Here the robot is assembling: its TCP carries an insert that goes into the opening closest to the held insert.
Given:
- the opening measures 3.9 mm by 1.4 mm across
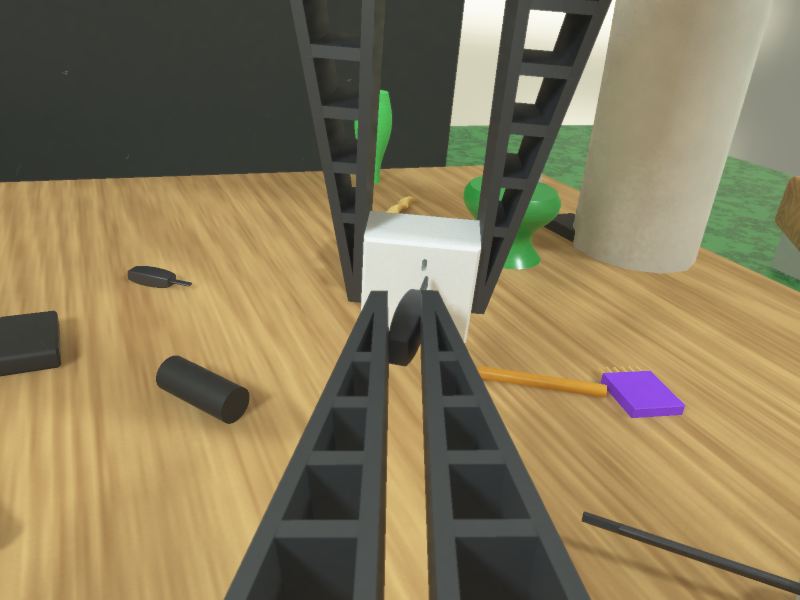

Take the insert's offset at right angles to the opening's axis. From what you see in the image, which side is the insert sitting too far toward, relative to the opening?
The right

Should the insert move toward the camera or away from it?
toward

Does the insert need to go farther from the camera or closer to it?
Closer to the camera, by 3.6 mm.

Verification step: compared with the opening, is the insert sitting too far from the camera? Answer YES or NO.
YES

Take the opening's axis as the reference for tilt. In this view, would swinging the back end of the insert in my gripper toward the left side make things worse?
Yes

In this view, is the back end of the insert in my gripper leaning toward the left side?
Yes
